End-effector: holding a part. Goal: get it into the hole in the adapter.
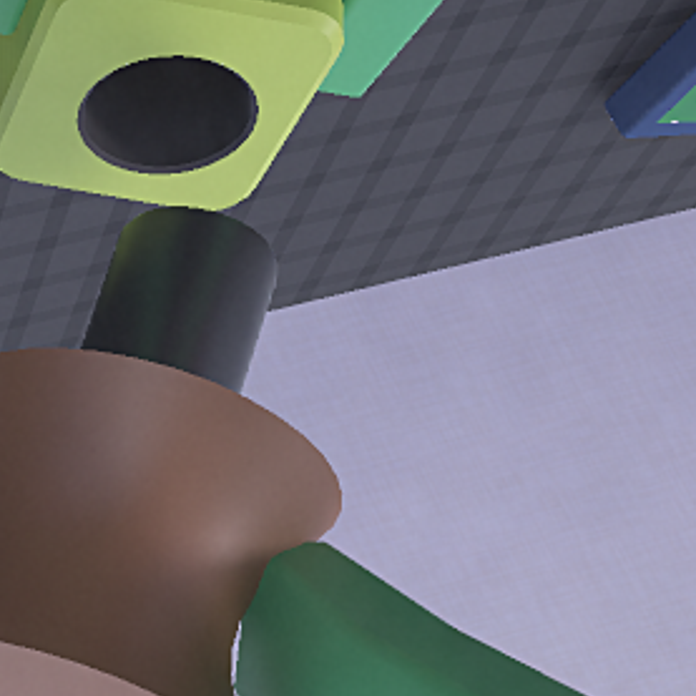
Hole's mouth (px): (166, 117)
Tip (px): (199, 251)
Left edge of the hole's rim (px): (82, 122)
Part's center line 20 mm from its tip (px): (137, 440)
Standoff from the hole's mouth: 16.6 mm
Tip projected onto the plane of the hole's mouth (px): (199, 110)
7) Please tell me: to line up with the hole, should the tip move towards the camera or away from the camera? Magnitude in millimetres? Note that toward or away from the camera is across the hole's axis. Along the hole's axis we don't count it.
0.7 mm away
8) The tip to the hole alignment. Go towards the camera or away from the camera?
Away
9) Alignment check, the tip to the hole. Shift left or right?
Left
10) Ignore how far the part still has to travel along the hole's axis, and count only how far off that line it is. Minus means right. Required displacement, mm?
3.0 mm
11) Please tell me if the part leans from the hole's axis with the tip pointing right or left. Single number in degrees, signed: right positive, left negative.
15
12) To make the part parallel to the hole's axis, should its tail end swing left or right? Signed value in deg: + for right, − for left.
15
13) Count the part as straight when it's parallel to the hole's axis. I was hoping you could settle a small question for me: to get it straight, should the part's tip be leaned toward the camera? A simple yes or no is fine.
No
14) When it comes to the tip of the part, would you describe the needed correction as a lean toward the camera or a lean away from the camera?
Away
